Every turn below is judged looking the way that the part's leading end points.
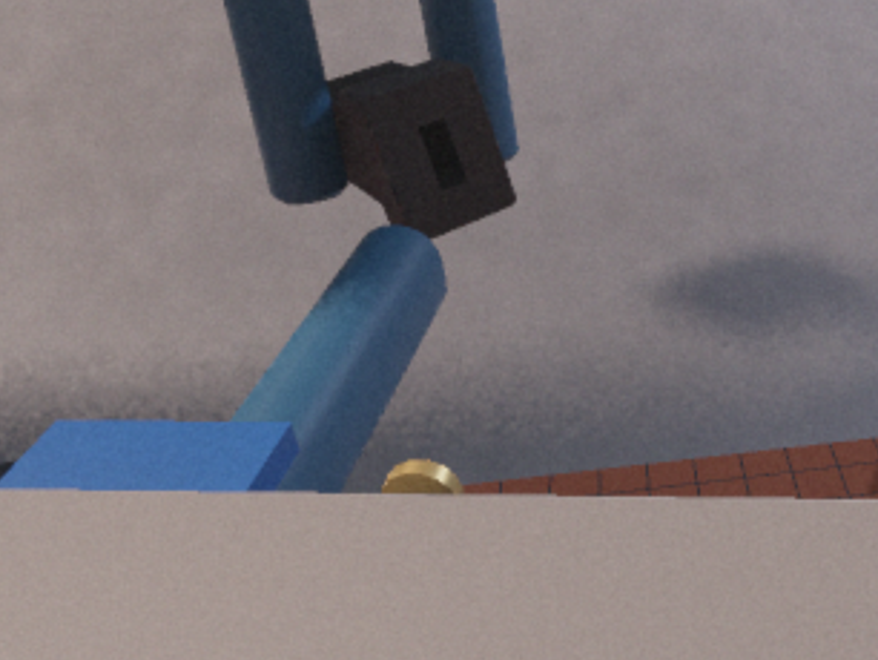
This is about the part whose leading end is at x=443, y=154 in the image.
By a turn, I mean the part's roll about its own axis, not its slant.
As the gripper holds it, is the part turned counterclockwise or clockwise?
clockwise
